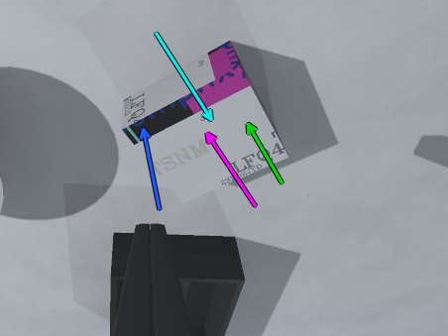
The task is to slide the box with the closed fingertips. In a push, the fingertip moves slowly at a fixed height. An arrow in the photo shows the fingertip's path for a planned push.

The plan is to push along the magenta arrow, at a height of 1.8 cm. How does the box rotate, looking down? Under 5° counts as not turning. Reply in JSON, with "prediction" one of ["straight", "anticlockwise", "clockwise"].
{"prediction": "straight"}
